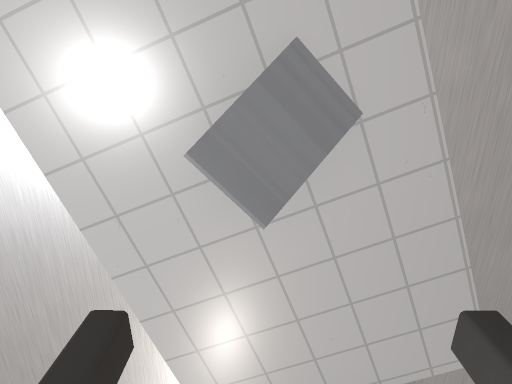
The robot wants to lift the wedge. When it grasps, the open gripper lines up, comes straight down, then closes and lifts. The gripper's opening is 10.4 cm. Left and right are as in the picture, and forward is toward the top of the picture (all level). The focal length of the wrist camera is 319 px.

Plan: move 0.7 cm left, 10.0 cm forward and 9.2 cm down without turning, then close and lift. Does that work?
No.

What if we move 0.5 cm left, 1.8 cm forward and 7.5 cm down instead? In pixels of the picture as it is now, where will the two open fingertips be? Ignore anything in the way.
[171, 197] and [369, 196]

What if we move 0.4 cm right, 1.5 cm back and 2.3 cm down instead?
[167, 316] and [423, 316]
